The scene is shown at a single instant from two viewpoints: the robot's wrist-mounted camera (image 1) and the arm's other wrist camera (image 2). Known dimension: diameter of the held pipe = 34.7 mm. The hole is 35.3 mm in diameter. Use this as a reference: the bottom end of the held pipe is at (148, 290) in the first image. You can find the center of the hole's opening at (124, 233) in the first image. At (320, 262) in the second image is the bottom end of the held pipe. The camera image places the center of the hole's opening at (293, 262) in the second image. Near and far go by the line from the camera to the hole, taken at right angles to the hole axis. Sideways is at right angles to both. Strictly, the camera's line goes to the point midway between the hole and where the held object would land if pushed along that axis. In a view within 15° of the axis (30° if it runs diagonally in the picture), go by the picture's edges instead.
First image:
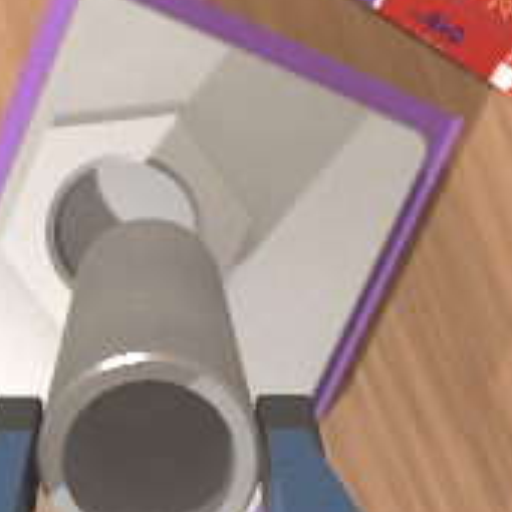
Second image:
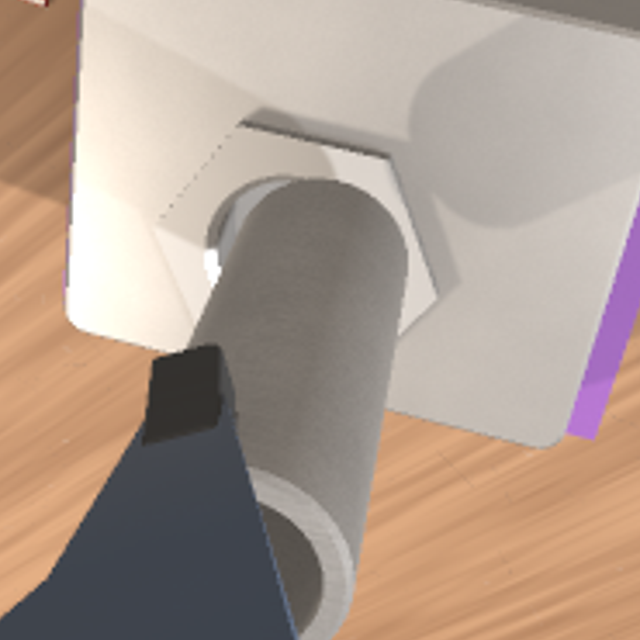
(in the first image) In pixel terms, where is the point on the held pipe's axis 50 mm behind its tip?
(149, 352)
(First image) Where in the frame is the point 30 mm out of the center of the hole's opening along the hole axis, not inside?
(118, 245)
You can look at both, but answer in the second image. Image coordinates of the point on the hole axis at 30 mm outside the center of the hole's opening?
(256, 328)
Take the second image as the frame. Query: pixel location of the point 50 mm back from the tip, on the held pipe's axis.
(285, 378)
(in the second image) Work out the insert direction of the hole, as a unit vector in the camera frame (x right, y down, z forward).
[0.25, -0.56, 0.79]
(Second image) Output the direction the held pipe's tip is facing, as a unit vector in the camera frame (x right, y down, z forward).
[0.15, -0.52, 0.84]
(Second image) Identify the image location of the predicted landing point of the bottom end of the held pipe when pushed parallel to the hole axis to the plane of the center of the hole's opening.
(339, 227)
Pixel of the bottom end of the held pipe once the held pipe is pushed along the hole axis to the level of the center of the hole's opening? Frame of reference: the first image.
(150, 281)
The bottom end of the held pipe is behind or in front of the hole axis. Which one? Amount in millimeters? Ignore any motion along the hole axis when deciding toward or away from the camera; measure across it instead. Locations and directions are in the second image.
in front, 12.5 mm
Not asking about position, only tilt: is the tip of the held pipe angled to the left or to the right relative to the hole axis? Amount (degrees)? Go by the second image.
left, 4 degrees
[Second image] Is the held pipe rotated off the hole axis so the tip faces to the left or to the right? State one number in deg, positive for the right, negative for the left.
-4
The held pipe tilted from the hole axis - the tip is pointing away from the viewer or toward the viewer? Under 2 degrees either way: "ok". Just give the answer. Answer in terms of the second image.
away
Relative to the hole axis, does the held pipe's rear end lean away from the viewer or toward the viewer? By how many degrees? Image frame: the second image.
toward, 5 degrees
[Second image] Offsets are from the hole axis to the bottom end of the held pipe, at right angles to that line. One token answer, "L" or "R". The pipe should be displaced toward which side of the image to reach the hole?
L
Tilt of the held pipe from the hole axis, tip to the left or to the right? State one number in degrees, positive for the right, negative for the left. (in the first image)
-1
